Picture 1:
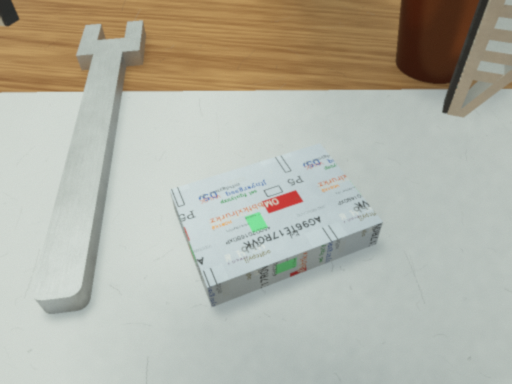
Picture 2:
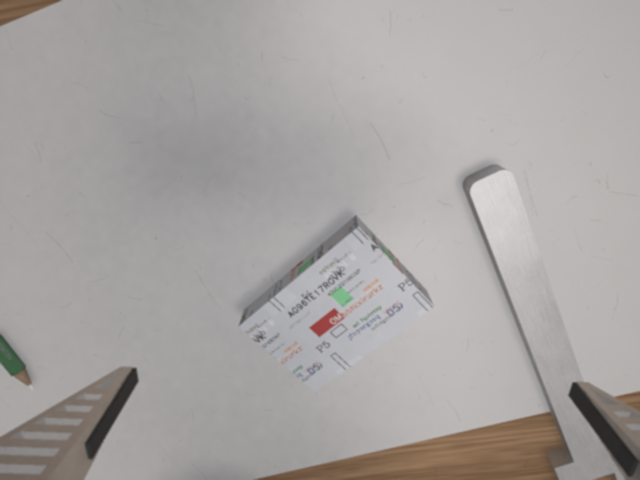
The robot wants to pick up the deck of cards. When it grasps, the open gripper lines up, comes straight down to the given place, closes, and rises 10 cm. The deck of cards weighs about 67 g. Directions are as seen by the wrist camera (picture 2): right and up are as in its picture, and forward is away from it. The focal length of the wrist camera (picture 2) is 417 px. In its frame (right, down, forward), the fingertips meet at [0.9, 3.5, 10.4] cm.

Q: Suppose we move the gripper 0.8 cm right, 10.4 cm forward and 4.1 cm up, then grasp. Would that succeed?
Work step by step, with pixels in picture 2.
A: Open fingertips: [244, 225] and [460, 232]
Their height above the table: 0.8 cm
Way in: clear.
The fingers overlap it by 0.9 cm from their tips.
They meet a corner or a slope.
That's too steep for friction to hold.
Answer: No

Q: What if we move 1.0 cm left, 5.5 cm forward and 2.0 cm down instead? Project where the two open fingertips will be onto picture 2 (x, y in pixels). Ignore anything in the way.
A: [175, 380] and [458, 389]
